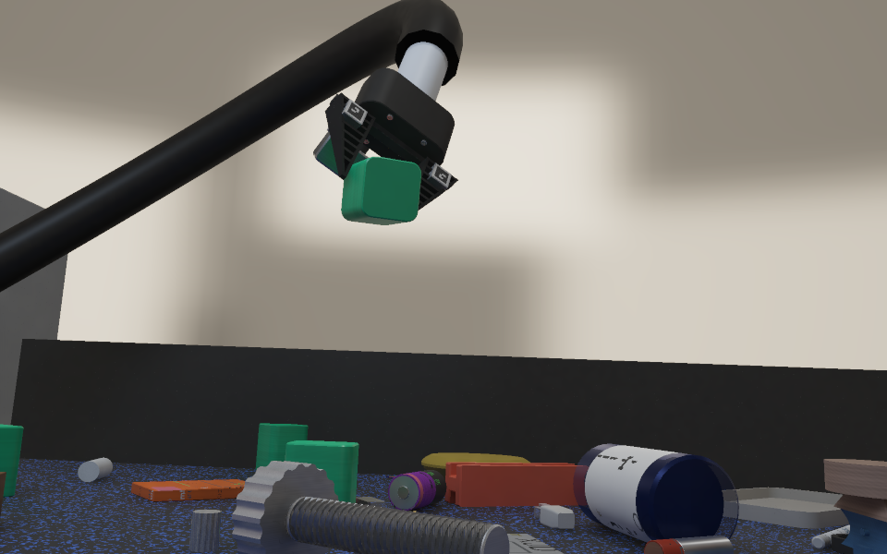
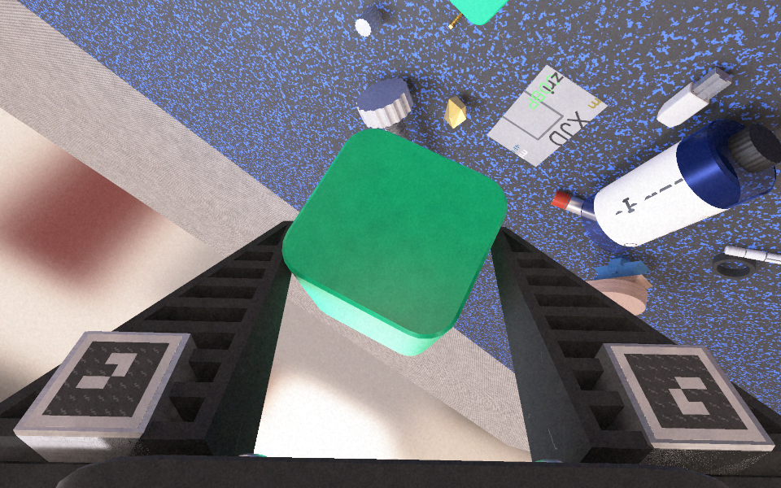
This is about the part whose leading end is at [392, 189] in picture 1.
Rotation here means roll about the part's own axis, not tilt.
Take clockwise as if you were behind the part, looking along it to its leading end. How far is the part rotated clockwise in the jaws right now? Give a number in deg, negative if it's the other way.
26
